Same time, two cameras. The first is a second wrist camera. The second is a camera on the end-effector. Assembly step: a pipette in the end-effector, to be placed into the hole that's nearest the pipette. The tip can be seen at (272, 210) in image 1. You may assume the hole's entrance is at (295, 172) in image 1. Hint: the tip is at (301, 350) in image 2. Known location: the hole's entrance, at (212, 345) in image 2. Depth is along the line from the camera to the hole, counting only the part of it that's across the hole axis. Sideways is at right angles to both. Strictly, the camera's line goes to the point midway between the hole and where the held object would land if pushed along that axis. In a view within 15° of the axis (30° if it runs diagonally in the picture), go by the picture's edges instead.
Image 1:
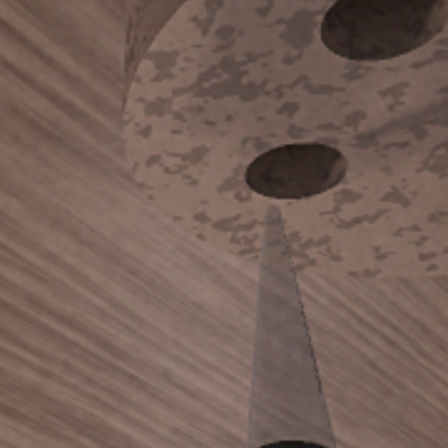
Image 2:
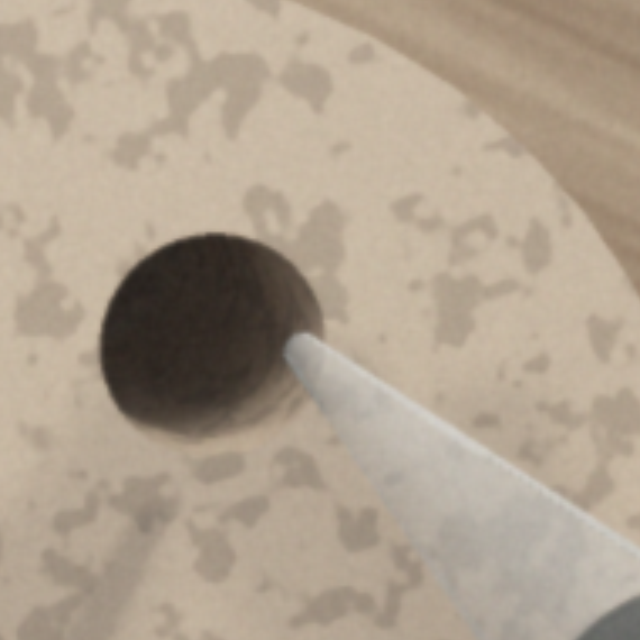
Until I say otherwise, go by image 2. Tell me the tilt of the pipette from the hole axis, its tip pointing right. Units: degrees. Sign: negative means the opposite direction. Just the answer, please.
-7
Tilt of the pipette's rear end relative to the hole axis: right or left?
right
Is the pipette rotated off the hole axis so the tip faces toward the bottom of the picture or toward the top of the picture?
up
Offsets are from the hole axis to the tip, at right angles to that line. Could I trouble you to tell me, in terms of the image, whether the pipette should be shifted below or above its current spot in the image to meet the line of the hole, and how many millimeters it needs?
Below, 1.0 mm
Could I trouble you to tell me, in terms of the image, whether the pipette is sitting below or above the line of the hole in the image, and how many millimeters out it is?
Above, 1.0 mm
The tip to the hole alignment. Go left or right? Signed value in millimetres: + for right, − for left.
-3.8
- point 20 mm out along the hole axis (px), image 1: (303, 283)
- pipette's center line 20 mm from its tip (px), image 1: (279, 307)
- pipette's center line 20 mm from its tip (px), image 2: (431, 477)
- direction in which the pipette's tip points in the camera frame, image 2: [-0.13, -0.31, 0.94]
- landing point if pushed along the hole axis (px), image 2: (271, 330)
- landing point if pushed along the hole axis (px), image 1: (270, 169)
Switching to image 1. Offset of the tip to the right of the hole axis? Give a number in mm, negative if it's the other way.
-3.7
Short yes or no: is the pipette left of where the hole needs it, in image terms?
Yes
